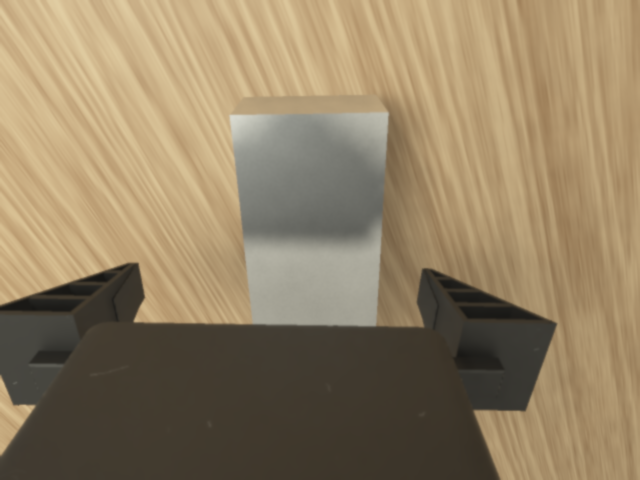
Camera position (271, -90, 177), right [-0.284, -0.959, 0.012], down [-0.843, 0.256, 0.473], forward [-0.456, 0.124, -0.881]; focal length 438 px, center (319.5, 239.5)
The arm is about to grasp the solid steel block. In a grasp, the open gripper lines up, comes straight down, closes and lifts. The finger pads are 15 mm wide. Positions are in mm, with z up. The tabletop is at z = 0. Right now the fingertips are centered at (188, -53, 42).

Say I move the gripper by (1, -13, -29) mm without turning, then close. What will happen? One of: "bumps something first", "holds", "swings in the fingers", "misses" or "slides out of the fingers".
holds

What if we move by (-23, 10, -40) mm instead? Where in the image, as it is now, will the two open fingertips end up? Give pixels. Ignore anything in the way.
(175, 277) and (390, 281)

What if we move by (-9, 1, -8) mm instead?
(157, 289) and (415, 293)
